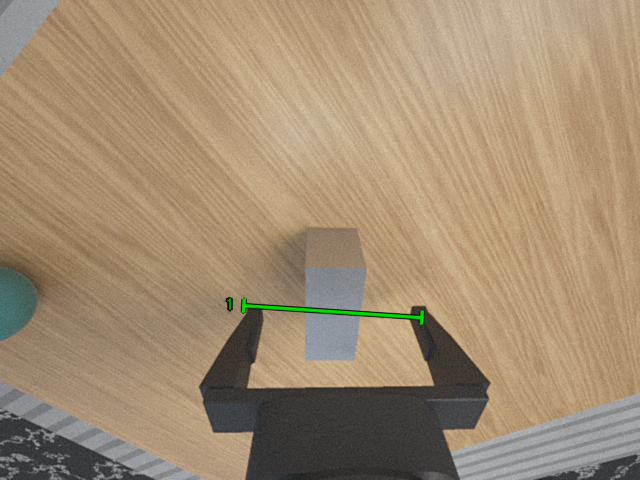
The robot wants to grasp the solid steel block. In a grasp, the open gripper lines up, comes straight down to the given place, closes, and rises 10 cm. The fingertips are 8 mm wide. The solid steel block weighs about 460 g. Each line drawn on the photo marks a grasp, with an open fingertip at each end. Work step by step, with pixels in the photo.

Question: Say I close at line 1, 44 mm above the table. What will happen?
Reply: Open fingertips: [243, 305] and [421, 317]
Way in: clear.
Between the pads: nothing. They close 7 mm short of it.
Answer: The fingers miss it, and close on air.
